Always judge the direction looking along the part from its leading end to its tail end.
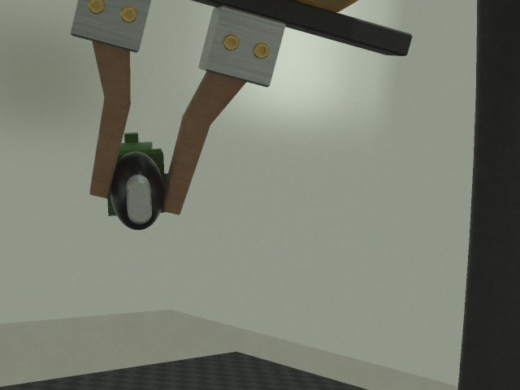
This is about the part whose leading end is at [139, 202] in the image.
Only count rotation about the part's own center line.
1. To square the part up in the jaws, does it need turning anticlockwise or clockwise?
Clockwise
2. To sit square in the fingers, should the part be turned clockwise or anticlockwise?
Clockwise
